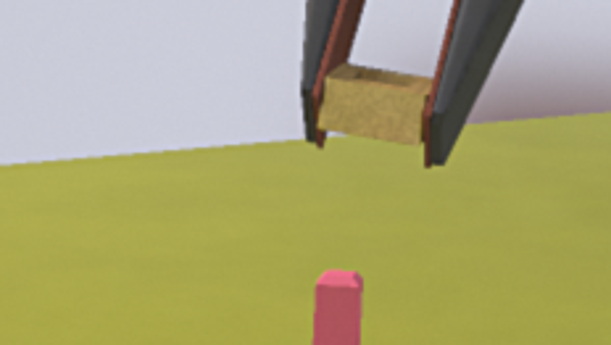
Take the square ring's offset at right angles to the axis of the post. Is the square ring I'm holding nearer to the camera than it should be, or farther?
It's farther than it should be.

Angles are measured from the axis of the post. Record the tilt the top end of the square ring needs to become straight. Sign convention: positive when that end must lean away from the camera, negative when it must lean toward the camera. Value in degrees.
4°

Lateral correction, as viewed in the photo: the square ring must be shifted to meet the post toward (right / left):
Left

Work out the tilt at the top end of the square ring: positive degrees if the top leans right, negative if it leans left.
+6°

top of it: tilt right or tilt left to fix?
left
